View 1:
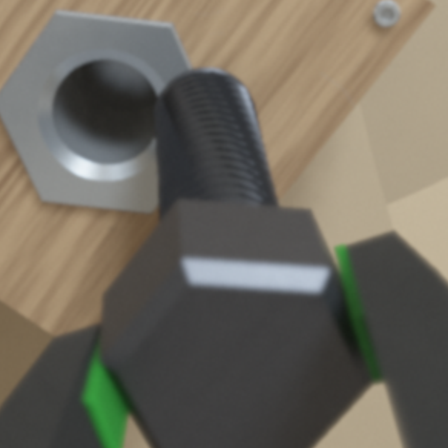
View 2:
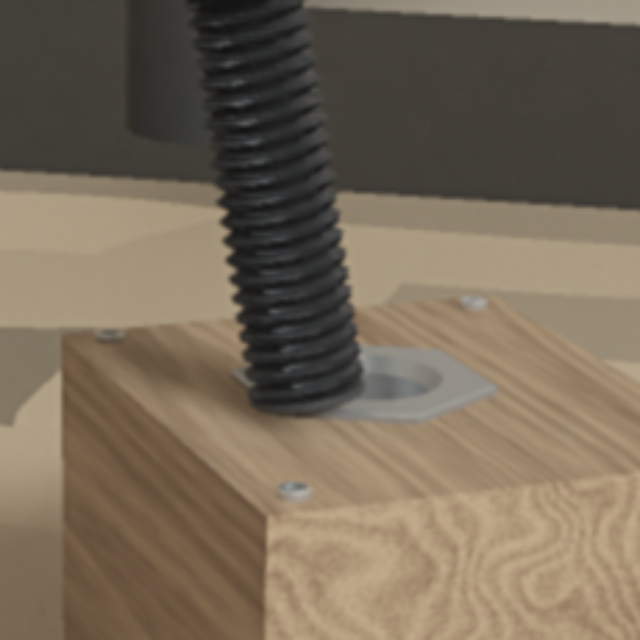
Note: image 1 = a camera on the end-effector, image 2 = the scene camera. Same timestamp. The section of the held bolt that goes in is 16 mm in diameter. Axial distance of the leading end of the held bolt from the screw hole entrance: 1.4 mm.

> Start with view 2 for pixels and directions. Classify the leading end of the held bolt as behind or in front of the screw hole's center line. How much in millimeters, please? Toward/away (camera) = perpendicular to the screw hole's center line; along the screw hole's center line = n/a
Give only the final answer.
14.1 mm in front

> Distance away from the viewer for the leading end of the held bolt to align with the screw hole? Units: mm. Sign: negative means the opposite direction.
+14.1

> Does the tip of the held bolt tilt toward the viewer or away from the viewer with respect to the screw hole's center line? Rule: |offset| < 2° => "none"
none

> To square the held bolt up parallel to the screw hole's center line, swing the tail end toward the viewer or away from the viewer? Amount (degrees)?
1.1° toward

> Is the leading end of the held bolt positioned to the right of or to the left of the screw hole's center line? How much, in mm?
7.3 mm left

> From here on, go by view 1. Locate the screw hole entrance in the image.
x=105, y=115

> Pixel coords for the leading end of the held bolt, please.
x=204, y=112

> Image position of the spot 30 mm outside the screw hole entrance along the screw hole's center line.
x=82, y=170

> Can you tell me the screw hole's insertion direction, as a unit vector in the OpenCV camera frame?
[0.02, -0.28, 0.96]

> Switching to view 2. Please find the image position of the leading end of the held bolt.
x=308, y=397

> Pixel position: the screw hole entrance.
x=363, y=377

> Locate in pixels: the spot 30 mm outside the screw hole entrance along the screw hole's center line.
x=368, y=160

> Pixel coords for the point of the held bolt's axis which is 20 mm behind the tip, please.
x=284, y=249

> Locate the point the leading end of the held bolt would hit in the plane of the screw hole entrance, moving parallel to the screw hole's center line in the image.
x=308, y=407

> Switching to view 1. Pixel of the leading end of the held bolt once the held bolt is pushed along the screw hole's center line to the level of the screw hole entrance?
x=205, y=110
